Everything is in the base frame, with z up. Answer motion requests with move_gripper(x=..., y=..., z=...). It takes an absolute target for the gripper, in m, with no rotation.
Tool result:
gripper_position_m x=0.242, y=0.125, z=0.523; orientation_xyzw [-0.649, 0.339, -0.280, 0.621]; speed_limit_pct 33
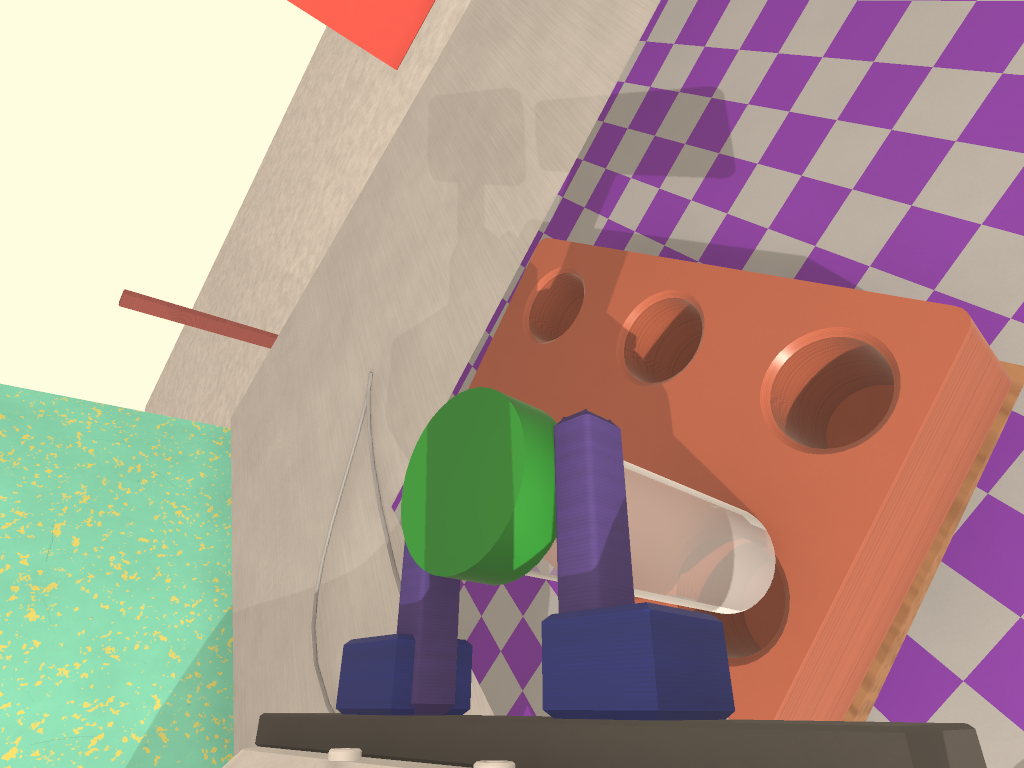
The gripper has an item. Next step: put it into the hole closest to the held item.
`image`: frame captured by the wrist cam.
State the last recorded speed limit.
33%
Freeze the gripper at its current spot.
move_gripper(x=0.242, y=0.125, z=0.523)
